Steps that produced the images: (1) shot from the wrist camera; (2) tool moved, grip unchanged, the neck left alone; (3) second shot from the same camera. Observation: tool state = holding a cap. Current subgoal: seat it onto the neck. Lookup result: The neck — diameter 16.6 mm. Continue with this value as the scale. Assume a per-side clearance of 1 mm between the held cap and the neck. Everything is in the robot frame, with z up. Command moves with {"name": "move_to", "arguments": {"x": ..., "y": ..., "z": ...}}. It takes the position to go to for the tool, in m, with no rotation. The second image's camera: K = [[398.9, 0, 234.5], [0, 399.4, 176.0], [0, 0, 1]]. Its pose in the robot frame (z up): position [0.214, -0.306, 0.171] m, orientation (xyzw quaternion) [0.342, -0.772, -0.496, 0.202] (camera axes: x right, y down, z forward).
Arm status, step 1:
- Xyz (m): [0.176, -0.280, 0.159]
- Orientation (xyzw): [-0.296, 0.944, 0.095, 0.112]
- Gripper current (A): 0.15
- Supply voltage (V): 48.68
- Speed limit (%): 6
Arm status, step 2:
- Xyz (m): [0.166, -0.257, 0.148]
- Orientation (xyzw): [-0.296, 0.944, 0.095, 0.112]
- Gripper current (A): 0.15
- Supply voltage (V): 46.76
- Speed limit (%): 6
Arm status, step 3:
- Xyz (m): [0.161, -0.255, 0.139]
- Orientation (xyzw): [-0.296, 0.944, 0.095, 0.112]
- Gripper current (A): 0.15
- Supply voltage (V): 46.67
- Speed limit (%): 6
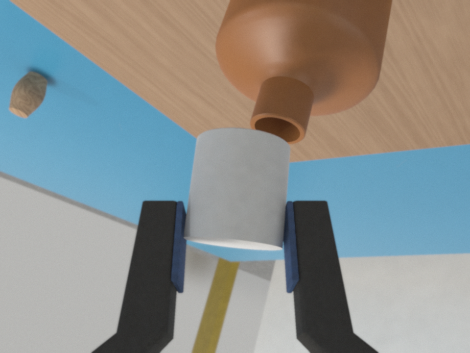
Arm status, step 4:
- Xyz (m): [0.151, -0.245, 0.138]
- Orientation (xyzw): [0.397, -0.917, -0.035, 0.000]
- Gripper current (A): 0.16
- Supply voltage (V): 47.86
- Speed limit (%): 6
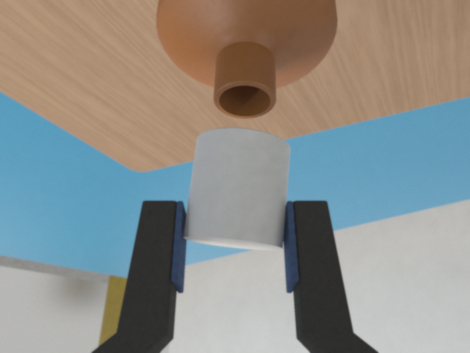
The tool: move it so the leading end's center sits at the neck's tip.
{"name": "move_to", "arguments": {"x": 0.149, "y": -0.244, "z": 0.124}}
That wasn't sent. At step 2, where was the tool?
[0.166, -0.257, 0.148]
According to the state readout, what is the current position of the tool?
[0.151, -0.245, 0.138]
